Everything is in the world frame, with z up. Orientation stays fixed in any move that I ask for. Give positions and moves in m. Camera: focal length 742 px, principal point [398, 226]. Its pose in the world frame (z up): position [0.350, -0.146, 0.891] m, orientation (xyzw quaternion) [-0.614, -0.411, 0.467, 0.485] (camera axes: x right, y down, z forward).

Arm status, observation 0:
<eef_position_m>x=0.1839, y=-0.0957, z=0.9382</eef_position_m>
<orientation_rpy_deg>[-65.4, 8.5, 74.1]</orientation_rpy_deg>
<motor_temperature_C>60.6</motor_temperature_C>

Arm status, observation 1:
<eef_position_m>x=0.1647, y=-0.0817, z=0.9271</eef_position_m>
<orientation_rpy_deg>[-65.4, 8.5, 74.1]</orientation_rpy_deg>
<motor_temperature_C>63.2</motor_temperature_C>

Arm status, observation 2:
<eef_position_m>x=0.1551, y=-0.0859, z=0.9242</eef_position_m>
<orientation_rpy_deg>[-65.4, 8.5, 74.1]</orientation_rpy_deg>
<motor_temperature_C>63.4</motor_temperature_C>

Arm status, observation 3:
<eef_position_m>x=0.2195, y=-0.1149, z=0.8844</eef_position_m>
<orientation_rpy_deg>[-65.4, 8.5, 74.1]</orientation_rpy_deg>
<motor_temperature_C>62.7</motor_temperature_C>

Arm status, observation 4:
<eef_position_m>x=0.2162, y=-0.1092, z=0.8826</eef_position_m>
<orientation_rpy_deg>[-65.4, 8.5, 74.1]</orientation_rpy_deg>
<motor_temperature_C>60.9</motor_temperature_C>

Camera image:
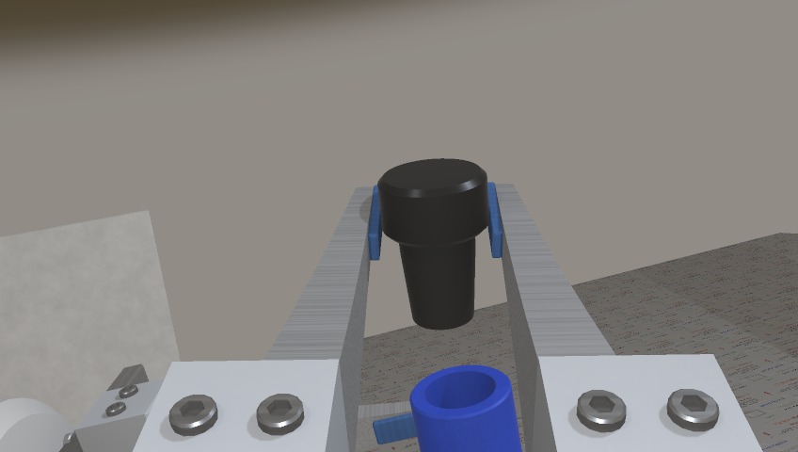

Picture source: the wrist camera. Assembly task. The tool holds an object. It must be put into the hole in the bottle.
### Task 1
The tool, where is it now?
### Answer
x=0.2162, y=-0.1092, z=0.8826

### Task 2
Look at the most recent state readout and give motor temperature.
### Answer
60.9 C

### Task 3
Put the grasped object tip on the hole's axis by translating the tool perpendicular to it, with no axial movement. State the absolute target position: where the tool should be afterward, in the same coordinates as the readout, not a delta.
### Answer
x=0.2127, y=-0.1078, z=0.8833
